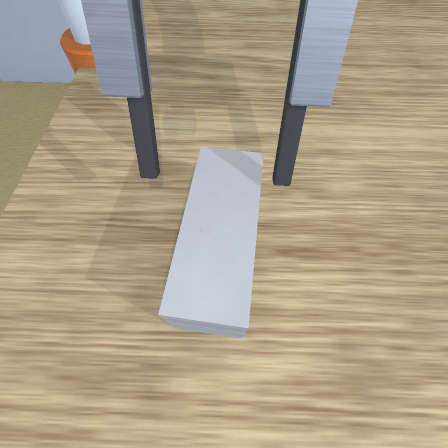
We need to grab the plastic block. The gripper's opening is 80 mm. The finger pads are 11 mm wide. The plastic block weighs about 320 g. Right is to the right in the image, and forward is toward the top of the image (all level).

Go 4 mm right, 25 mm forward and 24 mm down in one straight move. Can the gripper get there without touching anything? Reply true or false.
true
